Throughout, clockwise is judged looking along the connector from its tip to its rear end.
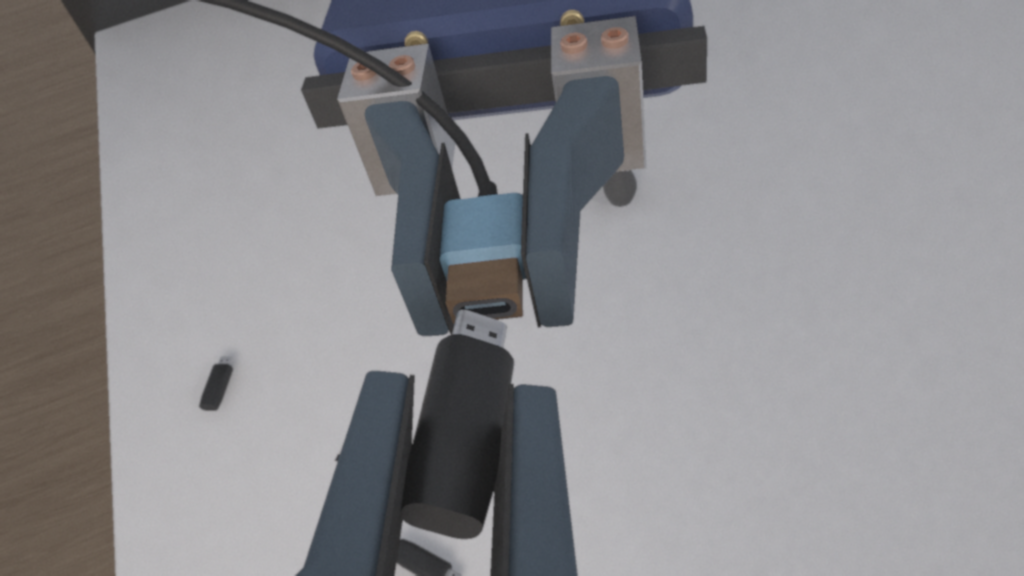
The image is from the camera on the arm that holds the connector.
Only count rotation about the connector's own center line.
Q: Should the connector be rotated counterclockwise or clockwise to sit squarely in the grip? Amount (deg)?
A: Clockwise, 14°
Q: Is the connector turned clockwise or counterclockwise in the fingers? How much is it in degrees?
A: Counterclockwise, 14°
